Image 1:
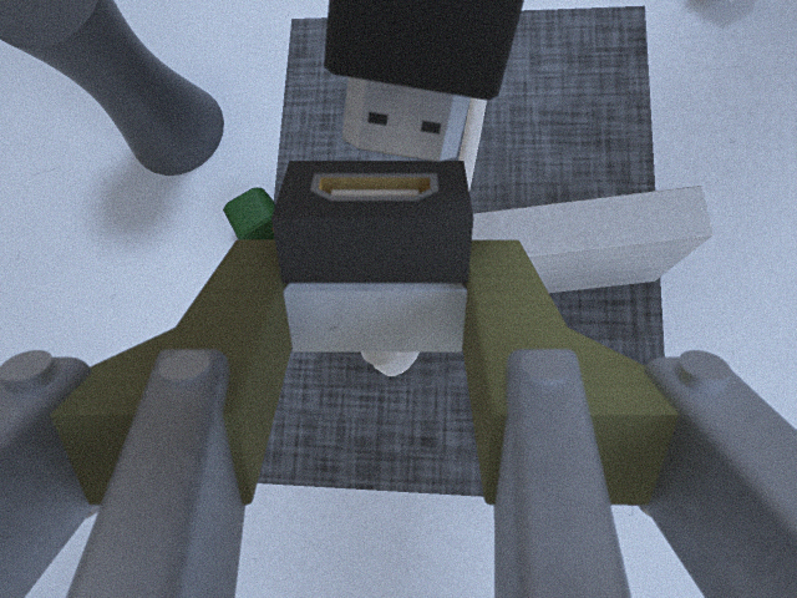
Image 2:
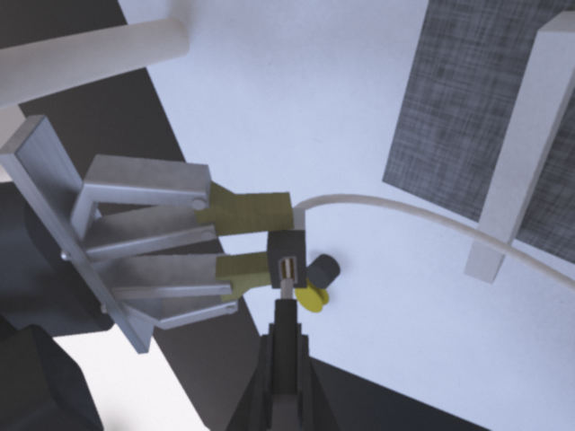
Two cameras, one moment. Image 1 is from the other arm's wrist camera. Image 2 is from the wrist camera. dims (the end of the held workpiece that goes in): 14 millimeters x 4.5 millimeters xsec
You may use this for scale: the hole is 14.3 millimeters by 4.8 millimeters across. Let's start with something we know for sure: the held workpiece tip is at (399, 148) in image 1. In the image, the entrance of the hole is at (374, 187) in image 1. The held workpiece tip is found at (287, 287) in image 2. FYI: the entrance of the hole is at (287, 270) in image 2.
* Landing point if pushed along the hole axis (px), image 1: (399, 188)

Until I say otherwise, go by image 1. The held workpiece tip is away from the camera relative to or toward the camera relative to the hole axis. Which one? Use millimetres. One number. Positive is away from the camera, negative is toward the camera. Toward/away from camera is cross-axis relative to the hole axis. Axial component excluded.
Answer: -0.4

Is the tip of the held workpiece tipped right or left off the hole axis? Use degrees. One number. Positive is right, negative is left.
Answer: -9

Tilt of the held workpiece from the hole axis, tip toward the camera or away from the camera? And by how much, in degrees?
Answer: Away, 1 deg
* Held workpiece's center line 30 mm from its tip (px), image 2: (285, 368)
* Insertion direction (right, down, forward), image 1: [0.00, 0.78, 0.63]
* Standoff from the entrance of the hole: 5.5 mm
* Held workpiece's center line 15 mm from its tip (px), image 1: (421, 19)
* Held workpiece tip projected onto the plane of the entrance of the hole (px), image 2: (287, 275)
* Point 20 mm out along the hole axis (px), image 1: (369, 22)
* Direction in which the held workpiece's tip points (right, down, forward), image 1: [-0.16, 0.76, 0.63]
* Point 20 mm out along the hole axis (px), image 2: (286, 315)
